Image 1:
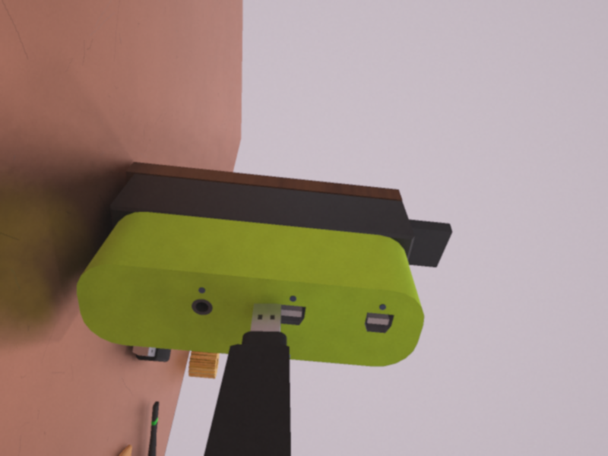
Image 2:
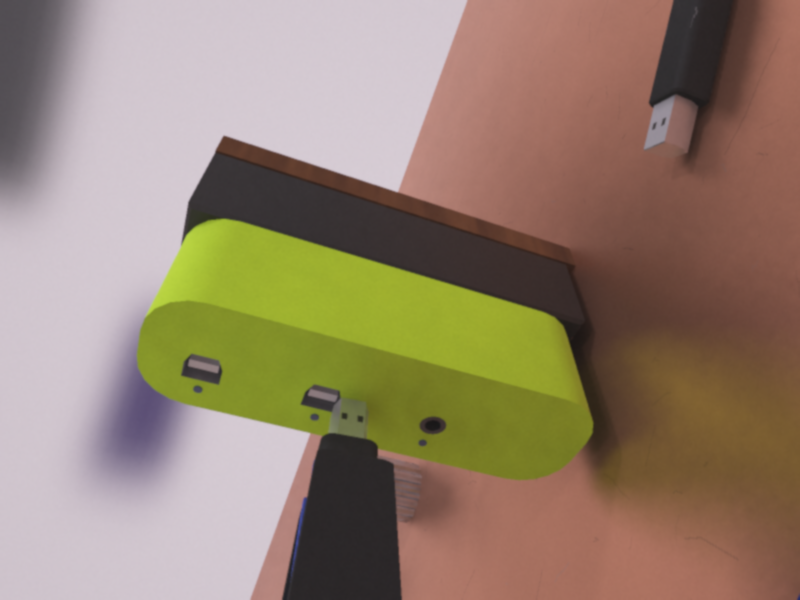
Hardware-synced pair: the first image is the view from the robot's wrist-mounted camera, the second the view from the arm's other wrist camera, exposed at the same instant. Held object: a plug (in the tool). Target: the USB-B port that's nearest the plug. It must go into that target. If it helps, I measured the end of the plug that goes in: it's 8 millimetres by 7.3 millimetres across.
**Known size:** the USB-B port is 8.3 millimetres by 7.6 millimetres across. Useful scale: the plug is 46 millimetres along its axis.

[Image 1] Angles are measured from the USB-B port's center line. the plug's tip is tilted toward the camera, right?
yes

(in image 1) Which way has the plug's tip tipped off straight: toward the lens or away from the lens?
Toward the lens, by 3.8°.

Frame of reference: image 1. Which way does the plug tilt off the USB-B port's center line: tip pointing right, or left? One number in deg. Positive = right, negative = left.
-1.0

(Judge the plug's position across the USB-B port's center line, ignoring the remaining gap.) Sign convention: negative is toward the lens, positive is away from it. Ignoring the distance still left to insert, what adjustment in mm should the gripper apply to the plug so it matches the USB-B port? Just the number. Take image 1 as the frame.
1.1

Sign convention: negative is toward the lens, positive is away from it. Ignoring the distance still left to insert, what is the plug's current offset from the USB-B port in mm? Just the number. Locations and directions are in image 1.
-1.1
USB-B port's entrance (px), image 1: (291, 315)
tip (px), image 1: (268, 311)
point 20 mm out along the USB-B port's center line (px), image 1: (288, 365)
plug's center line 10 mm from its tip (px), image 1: (265, 337)
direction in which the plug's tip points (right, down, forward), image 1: [0.00, -0.57, 0.82]
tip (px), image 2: (350, 410)
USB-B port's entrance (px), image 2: (322, 398)
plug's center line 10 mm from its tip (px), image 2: (347, 443)
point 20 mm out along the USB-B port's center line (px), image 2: (311, 473)
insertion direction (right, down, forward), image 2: [0.01, -0.63, 0.78]
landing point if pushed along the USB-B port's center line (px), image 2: (350, 408)
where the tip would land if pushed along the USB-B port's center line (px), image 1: (268, 310)
